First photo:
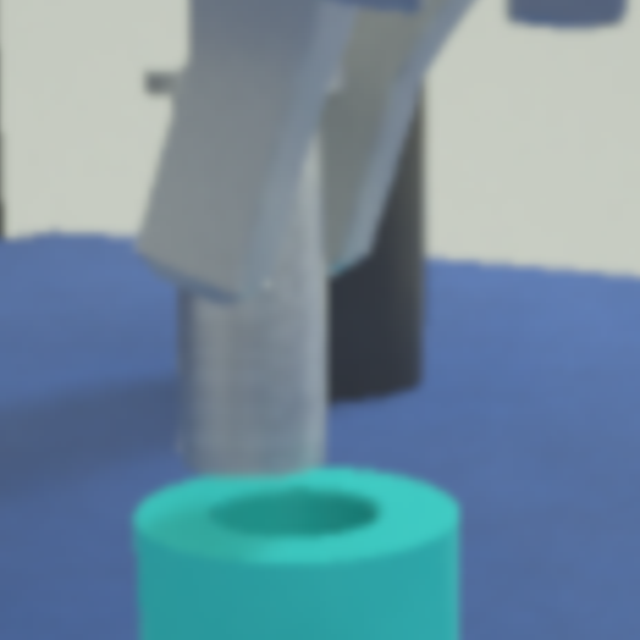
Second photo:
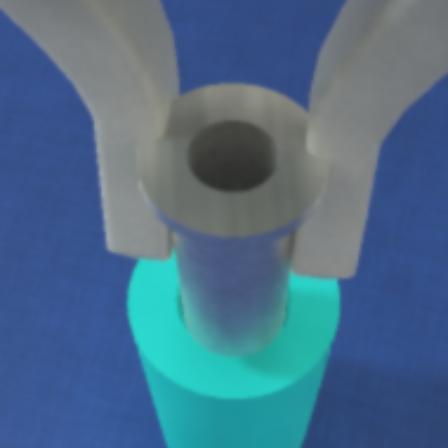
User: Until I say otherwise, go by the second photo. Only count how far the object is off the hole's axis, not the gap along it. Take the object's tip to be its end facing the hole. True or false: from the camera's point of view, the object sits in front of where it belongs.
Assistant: True
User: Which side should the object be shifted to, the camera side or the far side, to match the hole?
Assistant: The far side, 3.8 mm.
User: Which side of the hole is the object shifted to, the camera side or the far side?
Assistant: The camera side, 3.8 mm.
